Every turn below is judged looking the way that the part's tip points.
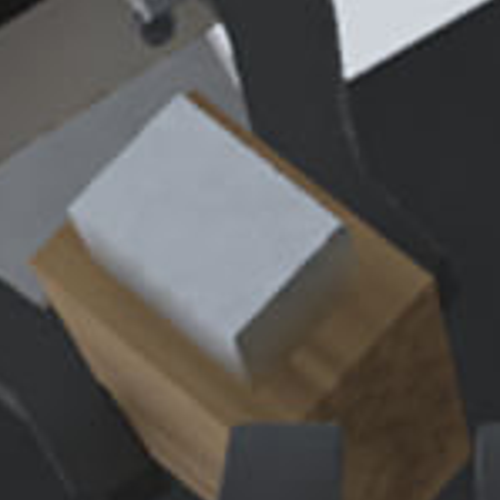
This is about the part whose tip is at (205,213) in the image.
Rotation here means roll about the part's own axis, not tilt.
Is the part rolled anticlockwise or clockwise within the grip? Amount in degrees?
15° clockwise

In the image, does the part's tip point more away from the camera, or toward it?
Toward
